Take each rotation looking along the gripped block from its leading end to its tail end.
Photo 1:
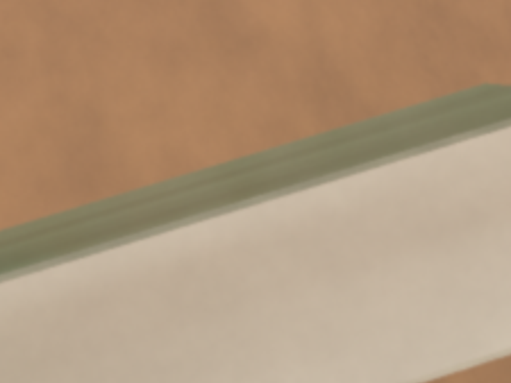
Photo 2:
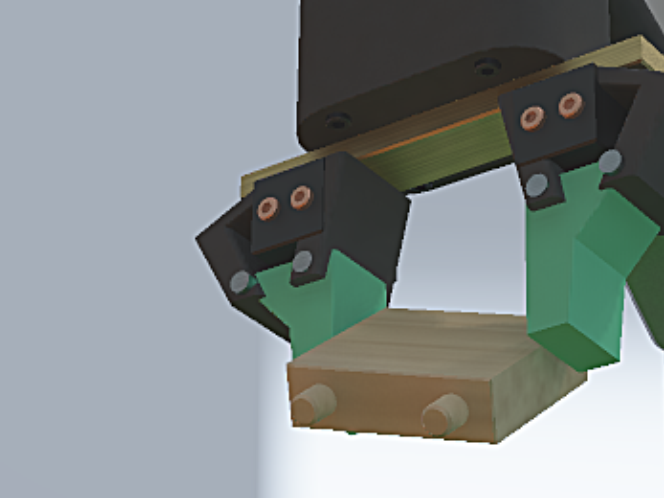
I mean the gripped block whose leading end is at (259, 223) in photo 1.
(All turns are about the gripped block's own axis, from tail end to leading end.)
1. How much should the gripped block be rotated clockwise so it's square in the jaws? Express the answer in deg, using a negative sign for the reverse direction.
-18
